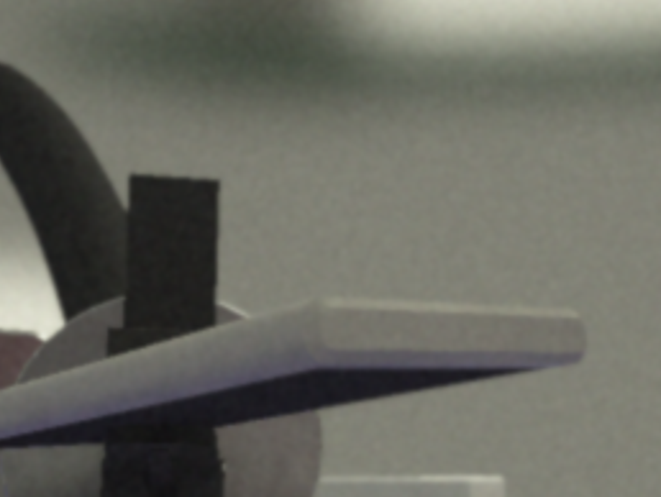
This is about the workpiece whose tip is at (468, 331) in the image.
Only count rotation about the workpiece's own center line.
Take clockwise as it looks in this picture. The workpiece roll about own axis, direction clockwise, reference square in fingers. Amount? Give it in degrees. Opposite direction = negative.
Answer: -7
